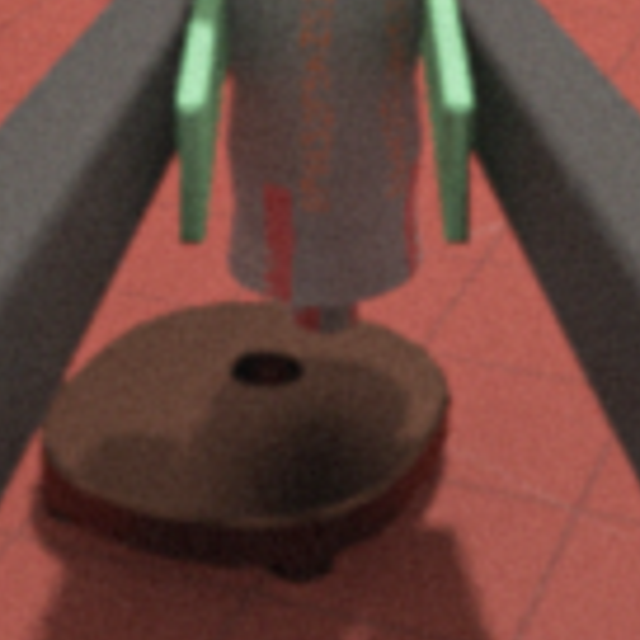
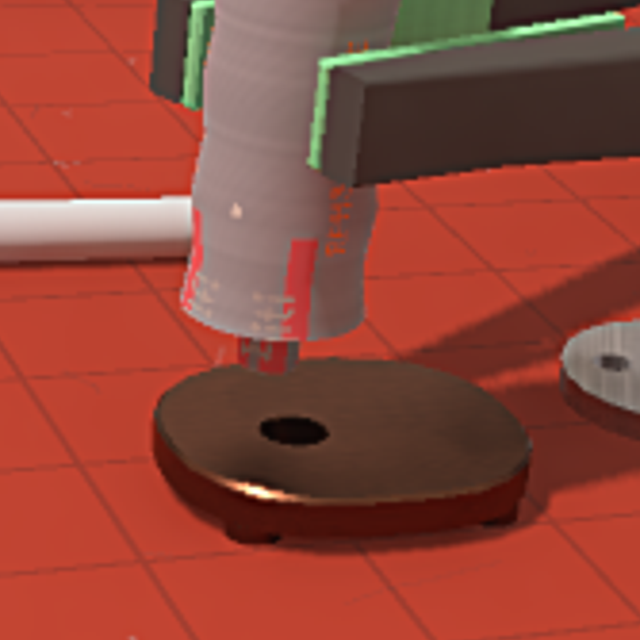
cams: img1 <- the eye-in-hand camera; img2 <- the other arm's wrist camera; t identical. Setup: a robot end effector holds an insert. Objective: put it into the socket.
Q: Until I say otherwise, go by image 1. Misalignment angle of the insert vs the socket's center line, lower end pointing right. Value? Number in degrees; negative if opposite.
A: 1

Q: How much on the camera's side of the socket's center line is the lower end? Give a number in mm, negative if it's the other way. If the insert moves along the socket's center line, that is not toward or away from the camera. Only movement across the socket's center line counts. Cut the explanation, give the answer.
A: 0.4
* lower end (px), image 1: [324, 317]
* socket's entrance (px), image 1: [266, 368]
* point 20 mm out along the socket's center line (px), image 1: [267, 131]
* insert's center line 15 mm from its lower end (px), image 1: [324, 139]
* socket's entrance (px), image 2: [293, 430]
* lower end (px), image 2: [267, 362]
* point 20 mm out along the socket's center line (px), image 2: [313, 215]
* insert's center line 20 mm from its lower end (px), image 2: [291, 145]
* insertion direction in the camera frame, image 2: [-0.10, 0.92, 0.39]
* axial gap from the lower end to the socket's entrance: 4.7 mm
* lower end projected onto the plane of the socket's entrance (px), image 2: [263, 410]
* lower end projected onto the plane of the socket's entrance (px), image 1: [323, 371]

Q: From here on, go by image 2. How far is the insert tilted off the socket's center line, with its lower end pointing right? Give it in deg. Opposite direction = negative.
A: -1
